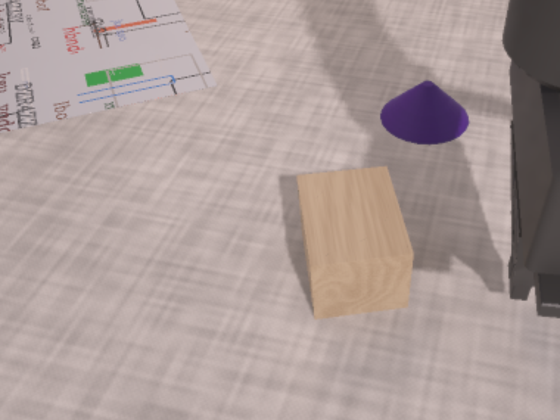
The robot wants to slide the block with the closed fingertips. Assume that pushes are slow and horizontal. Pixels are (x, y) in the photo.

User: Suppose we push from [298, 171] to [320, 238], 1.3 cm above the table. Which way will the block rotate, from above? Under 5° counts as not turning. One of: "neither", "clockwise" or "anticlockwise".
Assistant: anticlockwise
